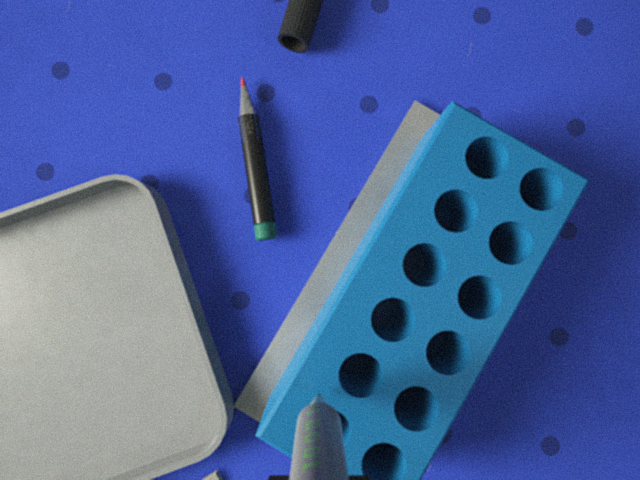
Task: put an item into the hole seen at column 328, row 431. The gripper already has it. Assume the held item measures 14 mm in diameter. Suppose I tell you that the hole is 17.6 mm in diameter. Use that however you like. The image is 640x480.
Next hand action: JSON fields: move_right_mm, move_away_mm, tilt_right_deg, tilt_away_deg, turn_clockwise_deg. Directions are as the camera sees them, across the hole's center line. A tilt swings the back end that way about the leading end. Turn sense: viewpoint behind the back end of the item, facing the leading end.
{"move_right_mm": 3.1, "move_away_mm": 15.4, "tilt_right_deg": 0, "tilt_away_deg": 0, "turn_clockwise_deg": 0}
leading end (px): (319, 395)
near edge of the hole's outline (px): (327, 408)
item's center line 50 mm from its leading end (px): (319, 465)
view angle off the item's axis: 19°
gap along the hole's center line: 3.8 mm
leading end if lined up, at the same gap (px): (328, 436)
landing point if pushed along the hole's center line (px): (319, 391)
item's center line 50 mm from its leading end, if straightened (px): (319, 465)
